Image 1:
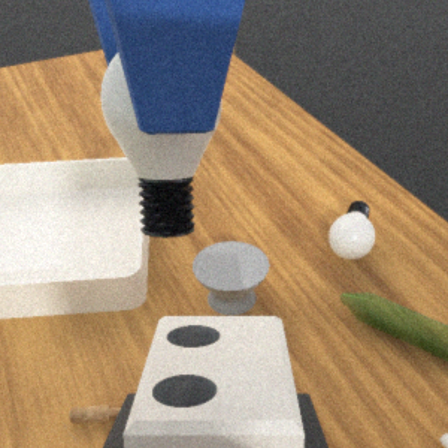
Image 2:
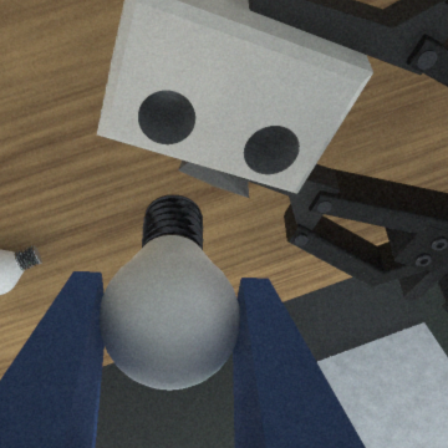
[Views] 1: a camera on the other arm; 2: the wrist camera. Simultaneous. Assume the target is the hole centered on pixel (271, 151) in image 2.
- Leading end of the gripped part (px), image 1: (168, 231)
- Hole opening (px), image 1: (184, 390)
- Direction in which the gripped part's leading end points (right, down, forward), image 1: [0.00, 0.93, 0.37]
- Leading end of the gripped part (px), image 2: (173, 217)
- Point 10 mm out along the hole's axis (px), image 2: (274, 173)
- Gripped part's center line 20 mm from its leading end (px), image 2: (171, 279)
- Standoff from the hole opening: 31.0 mm
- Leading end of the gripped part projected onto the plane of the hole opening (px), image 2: (176, 141)
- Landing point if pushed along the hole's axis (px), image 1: (172, 342)
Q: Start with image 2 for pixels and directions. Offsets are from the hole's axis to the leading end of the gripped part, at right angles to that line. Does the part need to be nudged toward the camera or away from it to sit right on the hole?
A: Away from it
